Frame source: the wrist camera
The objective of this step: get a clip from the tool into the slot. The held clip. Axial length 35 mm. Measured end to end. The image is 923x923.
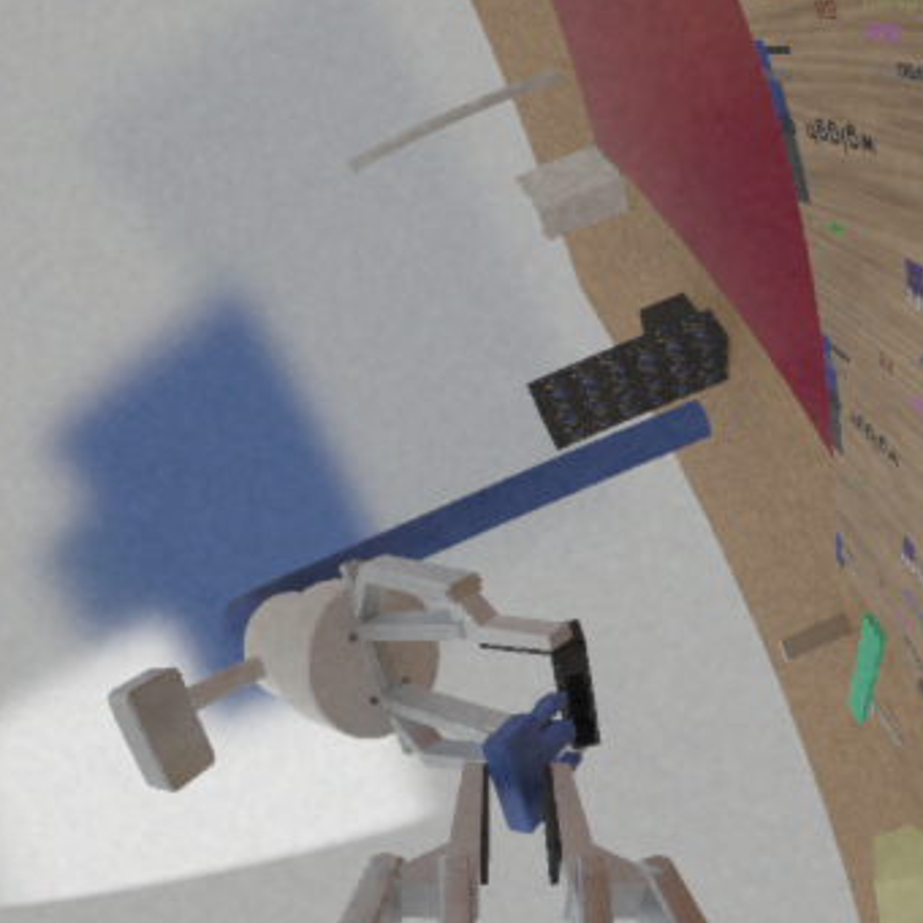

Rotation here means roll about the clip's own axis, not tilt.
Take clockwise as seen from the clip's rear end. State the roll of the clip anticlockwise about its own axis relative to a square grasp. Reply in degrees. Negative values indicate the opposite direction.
21
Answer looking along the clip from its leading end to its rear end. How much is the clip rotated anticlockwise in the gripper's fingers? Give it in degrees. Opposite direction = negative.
-21
